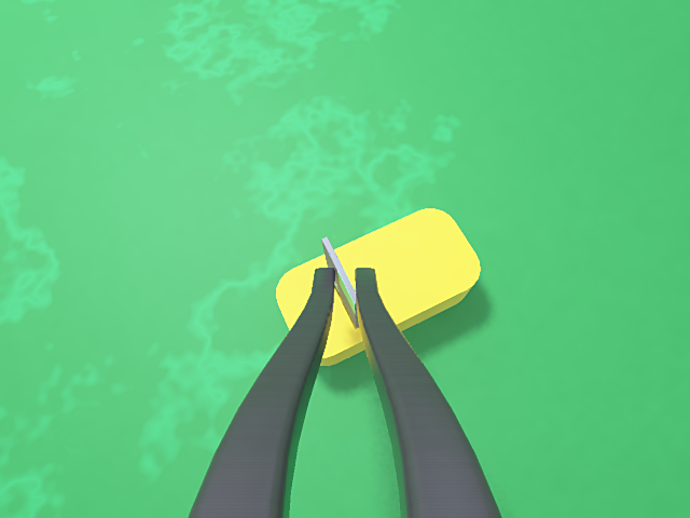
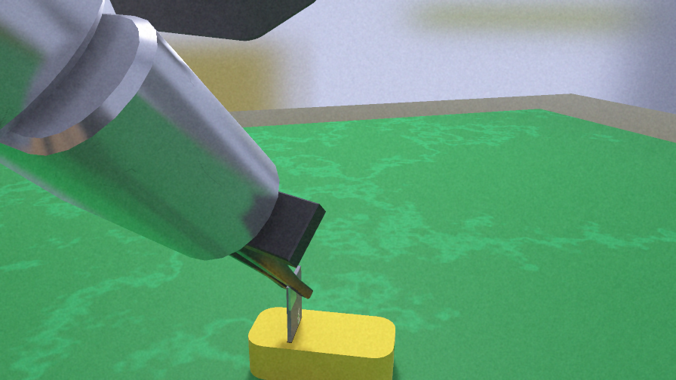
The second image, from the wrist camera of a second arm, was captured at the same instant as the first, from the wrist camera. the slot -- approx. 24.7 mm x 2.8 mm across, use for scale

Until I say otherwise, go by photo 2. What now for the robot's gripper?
It's lined up and straight, so slide it straight in.
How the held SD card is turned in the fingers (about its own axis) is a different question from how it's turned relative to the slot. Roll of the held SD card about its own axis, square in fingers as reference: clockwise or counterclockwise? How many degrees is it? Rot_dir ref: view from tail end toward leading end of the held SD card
26 deg counterclockwise
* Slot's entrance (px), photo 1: [344, 298]
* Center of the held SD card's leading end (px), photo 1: [344, 298]
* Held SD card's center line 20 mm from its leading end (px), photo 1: [342, 281]
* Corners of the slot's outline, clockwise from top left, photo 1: [326, 272], [333, 269], [361, 326], [355, 329]
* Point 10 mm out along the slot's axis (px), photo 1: [342, 290]
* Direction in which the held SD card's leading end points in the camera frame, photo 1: [0.04, 0.36, 0.93]
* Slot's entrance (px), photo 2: [294, 329]
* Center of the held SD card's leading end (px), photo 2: [295, 329]
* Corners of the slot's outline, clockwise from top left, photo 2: [297, 316], [302, 316], [291, 343], [286, 342]
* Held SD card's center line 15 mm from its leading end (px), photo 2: [294, 304]
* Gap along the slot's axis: 0.2 mm
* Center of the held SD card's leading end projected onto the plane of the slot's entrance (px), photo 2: [295, 329]
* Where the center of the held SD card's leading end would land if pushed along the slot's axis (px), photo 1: [344, 298]
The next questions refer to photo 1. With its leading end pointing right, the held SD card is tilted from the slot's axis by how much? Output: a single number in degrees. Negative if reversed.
0
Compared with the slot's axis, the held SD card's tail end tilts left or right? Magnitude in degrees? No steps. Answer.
0 deg
